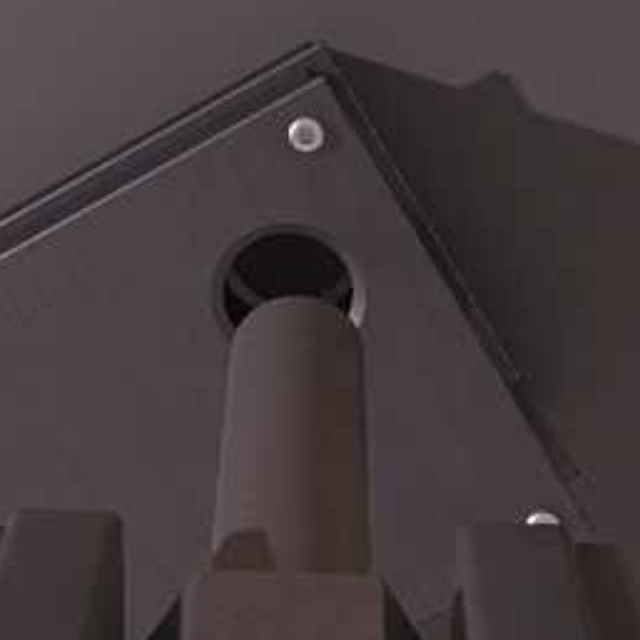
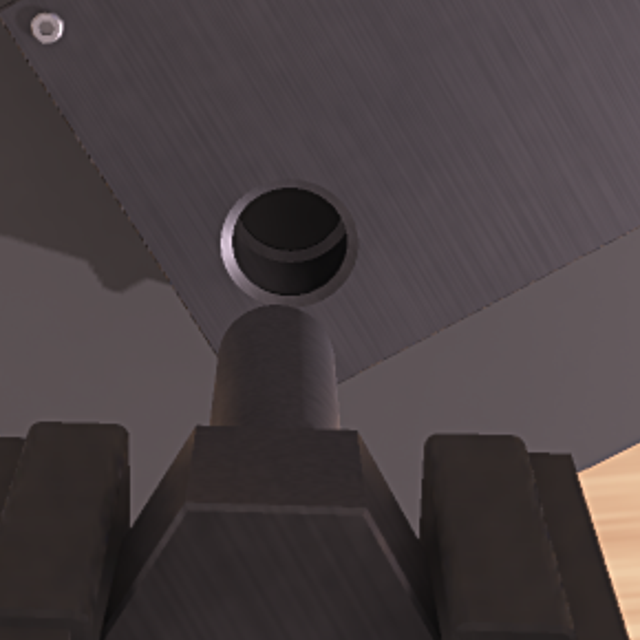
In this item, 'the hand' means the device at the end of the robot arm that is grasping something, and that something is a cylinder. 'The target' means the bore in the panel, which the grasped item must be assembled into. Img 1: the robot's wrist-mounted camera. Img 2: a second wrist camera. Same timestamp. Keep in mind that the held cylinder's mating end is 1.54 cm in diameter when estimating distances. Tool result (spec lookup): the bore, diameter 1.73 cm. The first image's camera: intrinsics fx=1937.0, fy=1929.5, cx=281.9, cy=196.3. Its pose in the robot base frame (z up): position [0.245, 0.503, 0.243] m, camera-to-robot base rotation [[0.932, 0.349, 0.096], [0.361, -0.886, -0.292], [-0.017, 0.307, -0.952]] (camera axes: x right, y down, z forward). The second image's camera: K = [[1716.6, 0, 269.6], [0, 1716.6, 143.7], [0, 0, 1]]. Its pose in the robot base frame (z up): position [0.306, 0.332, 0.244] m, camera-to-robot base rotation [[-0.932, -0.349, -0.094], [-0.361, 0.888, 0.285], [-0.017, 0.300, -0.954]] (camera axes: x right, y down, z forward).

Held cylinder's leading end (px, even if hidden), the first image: [298, 346]
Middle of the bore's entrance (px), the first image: [287, 296]
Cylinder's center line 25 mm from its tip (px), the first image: [294, 462]
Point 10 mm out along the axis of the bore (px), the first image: [286, 324]
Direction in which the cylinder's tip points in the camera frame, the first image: [0.02, -0.41, 0.91]
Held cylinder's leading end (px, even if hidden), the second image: [276, 356]
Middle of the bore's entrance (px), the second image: [289, 244]
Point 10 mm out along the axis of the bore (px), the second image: [289, 269]
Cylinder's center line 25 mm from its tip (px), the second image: [274, 421]
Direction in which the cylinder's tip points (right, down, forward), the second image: [0.01, -0.19, 0.98]
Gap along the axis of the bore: 29.2 mm
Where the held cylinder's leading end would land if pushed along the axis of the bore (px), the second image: [278, 274]
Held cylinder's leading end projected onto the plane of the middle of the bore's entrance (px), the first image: [300, 261]
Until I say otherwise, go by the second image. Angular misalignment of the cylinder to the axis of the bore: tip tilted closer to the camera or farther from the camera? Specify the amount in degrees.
6.6° farther
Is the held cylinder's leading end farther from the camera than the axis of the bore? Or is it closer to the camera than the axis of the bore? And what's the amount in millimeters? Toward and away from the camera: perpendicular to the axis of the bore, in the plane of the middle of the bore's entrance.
4.9 mm farther
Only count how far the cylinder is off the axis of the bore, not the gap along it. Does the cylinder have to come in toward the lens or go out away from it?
in
